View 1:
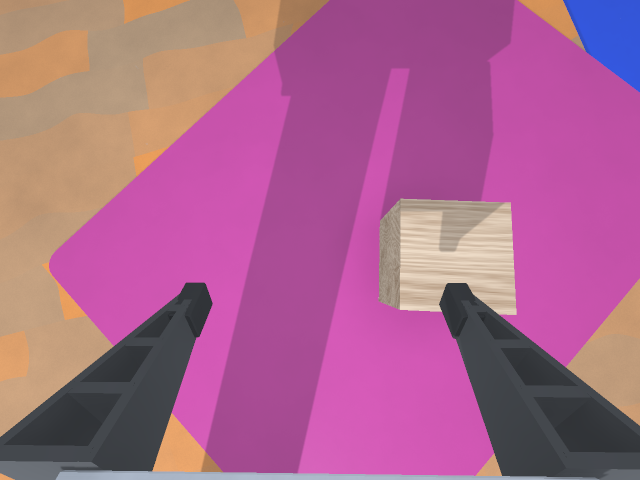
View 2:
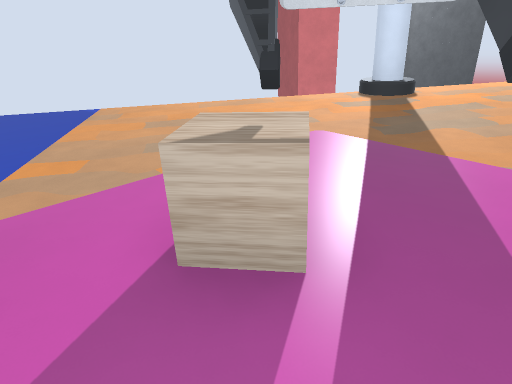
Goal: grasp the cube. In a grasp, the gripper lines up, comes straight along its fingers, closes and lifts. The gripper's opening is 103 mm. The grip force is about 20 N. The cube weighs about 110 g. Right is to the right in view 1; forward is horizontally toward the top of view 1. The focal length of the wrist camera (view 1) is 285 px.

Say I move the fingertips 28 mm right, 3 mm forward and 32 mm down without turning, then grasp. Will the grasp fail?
Yes.

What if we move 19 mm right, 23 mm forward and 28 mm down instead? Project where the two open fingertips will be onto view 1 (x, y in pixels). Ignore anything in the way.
(266, 249) and (453, 249)

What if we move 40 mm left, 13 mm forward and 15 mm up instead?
(96, 261) and (353, 261)
